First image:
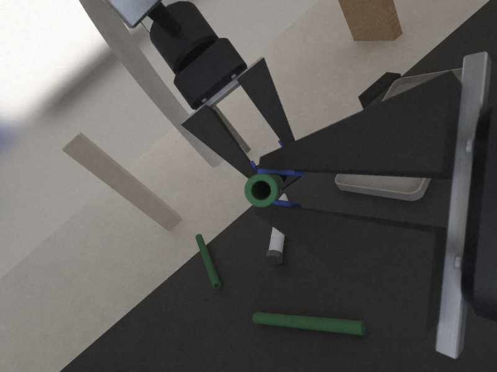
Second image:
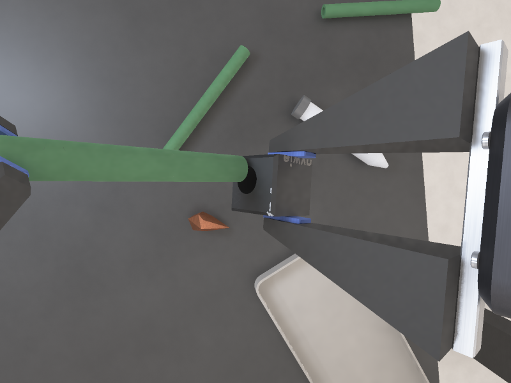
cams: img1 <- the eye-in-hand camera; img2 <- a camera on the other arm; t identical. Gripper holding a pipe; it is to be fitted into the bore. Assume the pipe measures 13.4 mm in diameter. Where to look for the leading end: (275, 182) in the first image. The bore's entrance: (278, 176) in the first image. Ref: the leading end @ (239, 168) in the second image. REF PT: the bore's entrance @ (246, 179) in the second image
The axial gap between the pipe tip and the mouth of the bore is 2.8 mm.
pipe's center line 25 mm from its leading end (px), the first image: (274, 183)
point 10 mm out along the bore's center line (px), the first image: (277, 176)
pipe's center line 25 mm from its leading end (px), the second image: (197, 166)
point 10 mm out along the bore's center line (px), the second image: (231, 178)
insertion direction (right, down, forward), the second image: [0.71, 0.04, 0.70]
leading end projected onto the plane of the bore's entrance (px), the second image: (243, 169)
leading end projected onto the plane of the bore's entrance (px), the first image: (275, 182)

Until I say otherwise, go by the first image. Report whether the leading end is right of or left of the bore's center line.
left

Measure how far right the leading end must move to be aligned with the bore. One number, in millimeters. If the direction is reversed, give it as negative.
2.4

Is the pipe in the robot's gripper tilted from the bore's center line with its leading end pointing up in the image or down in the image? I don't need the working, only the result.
down

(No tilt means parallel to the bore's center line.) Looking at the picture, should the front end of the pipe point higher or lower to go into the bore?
higher

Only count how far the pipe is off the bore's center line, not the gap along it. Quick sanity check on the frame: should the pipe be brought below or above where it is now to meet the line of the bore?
Above

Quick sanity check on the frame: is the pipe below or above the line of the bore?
Below

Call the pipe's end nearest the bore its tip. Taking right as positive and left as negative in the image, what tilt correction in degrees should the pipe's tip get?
3°

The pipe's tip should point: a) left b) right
b

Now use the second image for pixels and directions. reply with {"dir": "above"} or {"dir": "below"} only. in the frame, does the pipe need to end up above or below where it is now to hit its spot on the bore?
{"dir": "below"}

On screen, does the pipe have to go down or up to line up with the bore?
Down

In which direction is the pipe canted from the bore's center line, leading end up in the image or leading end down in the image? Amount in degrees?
3 degrees up
